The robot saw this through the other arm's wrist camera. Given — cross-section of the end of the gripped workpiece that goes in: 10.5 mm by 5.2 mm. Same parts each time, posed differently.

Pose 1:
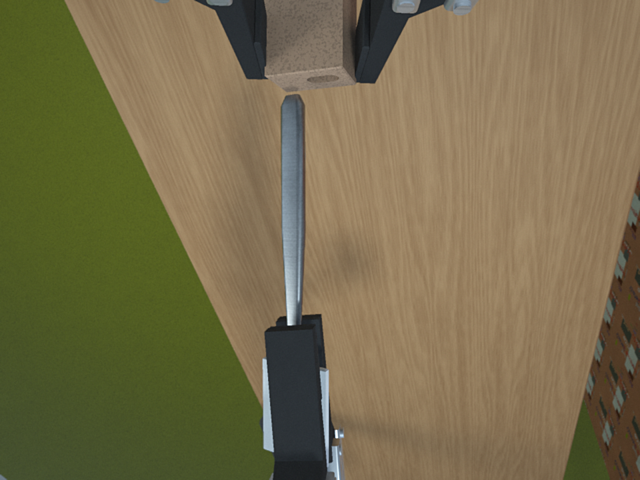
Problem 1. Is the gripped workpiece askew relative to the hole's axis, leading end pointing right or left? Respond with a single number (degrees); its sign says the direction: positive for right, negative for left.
0

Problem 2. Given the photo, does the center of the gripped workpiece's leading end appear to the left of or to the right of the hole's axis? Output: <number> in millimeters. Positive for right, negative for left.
-12

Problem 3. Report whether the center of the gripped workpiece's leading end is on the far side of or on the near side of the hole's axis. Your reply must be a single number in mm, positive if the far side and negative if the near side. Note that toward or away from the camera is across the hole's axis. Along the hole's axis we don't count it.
+5

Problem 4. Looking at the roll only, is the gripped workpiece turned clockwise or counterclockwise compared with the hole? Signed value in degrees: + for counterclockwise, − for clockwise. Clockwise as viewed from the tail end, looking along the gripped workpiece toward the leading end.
+11

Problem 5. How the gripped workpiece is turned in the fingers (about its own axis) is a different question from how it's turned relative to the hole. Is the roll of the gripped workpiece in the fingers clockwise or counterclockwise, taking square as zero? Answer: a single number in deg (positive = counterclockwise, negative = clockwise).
+22

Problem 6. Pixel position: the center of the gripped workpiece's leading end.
(292, 95)

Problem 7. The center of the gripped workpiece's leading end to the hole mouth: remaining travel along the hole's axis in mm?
5 mm

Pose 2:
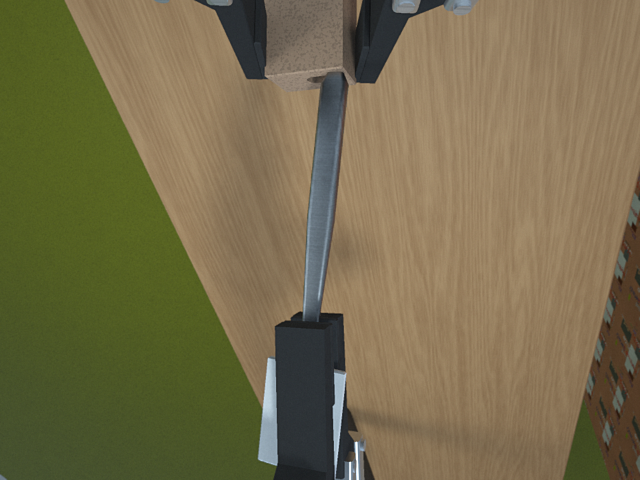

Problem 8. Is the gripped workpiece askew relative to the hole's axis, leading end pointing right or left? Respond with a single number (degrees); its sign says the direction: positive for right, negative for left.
+6

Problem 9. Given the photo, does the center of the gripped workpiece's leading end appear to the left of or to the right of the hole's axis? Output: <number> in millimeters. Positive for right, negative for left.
+5

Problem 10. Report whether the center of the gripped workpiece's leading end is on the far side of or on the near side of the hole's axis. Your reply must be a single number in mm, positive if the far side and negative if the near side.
-7

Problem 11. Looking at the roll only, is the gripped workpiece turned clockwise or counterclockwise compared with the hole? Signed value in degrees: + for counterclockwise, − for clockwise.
+1

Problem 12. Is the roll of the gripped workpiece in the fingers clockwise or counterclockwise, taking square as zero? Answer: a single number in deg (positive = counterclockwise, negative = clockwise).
0

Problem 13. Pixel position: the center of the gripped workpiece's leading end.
(335, 73)

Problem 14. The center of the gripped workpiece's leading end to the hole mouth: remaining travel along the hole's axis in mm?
0 mm

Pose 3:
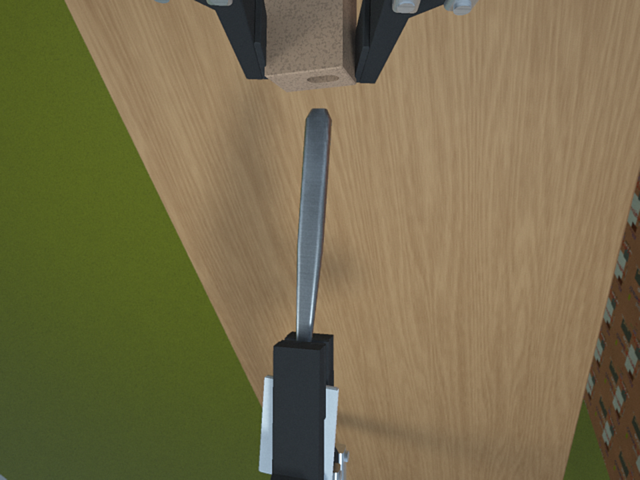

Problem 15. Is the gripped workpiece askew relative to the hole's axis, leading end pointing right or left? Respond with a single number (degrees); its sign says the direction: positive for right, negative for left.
+4

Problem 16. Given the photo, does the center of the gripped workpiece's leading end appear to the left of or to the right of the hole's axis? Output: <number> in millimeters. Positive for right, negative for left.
-1

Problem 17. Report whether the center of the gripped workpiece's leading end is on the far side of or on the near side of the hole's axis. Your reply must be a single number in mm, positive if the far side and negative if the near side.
0

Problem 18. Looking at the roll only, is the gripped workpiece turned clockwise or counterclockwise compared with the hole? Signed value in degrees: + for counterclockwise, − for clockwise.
-3

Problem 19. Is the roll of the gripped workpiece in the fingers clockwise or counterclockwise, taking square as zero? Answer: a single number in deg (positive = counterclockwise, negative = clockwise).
0

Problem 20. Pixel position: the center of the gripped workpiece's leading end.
(319, 109)

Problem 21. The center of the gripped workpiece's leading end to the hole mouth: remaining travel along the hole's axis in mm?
11 mm

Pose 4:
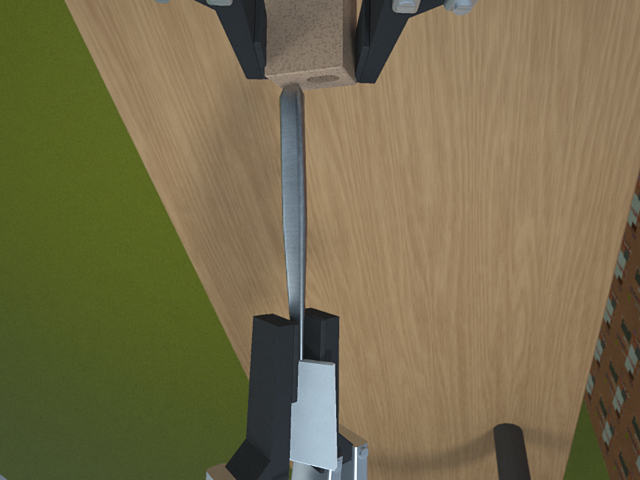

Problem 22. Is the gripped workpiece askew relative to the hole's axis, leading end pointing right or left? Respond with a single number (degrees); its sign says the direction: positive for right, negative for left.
-1

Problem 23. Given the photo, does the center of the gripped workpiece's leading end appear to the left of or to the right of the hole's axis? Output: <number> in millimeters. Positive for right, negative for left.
-12

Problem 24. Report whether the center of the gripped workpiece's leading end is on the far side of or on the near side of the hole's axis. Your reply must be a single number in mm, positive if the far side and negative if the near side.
+4

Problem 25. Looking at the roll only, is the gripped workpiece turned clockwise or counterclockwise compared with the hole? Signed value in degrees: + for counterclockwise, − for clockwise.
+7

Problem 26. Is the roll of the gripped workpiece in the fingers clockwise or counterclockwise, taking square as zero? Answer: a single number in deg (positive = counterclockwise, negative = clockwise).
-25

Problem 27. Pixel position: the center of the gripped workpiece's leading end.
(291, 85)

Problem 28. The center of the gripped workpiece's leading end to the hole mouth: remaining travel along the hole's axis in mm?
1 mm

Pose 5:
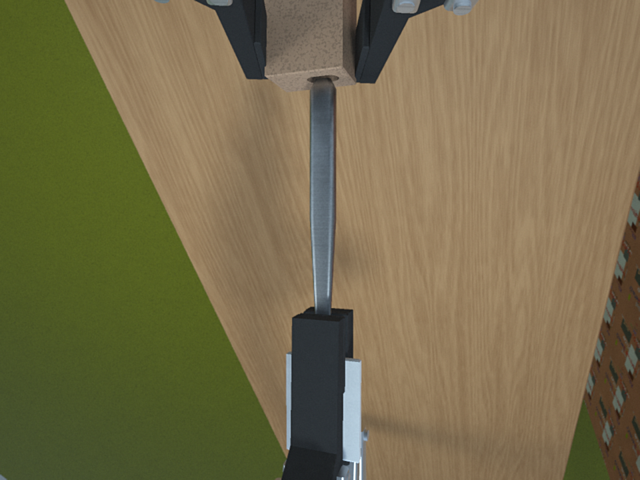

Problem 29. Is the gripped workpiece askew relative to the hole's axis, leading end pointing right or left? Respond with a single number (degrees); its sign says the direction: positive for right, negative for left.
0

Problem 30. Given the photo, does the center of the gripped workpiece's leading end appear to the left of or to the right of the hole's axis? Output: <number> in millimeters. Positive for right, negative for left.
0

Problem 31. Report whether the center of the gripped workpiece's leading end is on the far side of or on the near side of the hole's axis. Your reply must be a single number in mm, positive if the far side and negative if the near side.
0

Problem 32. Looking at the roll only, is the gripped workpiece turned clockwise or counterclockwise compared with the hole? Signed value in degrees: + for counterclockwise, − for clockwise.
0

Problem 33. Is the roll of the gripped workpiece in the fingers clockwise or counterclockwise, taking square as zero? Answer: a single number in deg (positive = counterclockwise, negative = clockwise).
0

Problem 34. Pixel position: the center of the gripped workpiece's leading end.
(323, 79)

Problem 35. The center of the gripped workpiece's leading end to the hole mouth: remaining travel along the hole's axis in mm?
0 mm

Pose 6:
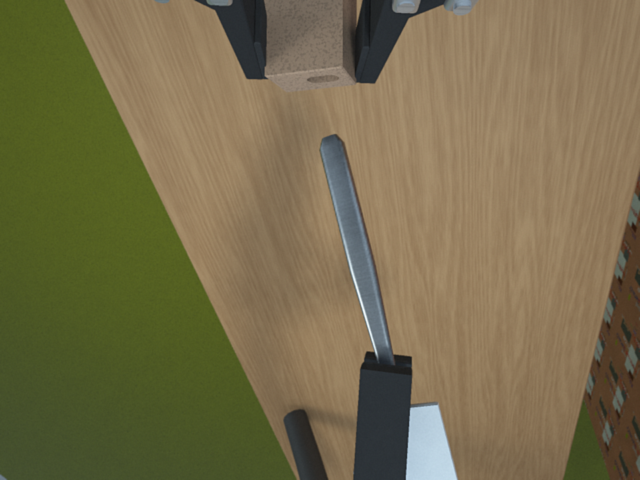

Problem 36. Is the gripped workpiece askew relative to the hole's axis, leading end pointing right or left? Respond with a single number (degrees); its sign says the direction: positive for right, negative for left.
-14

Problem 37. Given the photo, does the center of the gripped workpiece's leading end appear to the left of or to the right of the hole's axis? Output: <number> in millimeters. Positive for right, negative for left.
+2

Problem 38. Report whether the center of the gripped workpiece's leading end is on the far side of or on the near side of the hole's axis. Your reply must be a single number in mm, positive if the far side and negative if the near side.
+3

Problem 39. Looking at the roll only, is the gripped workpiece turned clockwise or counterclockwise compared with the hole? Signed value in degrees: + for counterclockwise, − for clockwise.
+1

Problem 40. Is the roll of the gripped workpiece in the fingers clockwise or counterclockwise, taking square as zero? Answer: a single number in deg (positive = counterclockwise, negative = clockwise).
+8

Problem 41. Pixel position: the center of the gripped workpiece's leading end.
(329, 136)

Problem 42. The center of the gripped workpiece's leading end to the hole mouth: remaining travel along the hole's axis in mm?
21 mm

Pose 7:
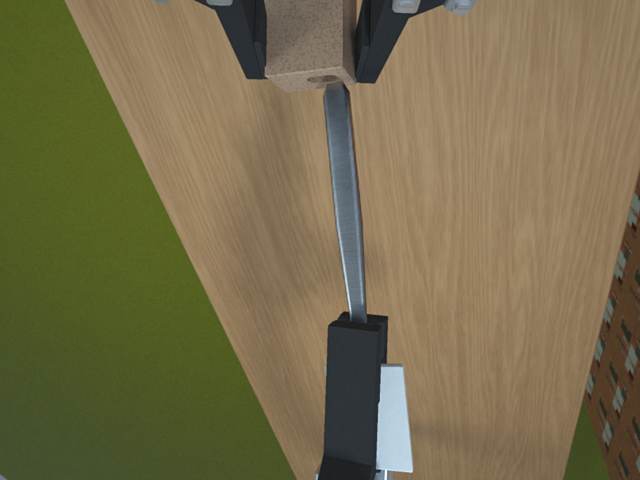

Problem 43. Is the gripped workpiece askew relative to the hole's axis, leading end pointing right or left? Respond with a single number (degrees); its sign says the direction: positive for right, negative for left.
-6

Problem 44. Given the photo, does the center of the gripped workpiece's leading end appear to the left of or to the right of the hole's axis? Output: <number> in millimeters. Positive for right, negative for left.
+5

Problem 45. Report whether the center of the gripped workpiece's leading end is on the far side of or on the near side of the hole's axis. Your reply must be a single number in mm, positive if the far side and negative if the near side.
-2

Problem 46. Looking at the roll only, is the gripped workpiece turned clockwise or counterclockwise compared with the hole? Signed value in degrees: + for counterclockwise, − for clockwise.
0

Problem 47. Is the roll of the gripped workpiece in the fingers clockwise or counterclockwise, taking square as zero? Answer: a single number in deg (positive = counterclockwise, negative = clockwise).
0

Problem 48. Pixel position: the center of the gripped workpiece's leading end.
(335, 83)

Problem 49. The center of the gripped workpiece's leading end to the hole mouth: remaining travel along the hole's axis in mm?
2 mm

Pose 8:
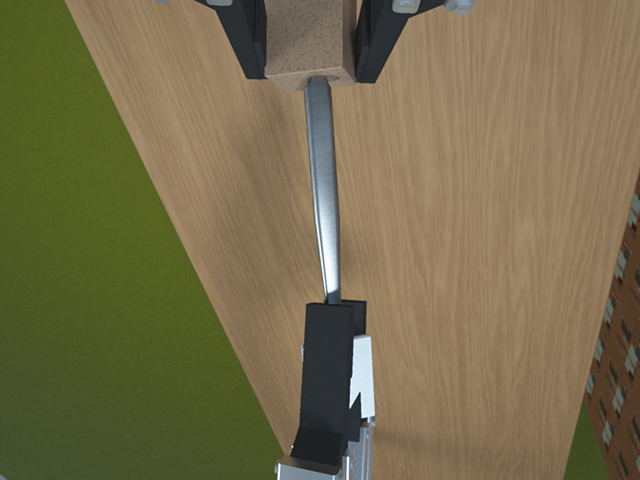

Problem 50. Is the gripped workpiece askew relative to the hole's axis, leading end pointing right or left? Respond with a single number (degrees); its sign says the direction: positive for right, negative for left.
-4

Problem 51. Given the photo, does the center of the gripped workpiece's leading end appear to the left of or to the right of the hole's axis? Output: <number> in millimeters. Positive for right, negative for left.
-2

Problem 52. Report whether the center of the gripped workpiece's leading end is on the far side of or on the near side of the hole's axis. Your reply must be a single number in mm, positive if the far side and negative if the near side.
-4

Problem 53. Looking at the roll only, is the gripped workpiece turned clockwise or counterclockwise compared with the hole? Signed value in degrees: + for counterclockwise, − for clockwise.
-29

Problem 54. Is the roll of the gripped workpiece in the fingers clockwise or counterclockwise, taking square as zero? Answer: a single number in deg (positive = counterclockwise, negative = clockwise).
-29

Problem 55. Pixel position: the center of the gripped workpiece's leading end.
(316, 77)

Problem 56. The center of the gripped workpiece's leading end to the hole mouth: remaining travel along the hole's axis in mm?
1 mm
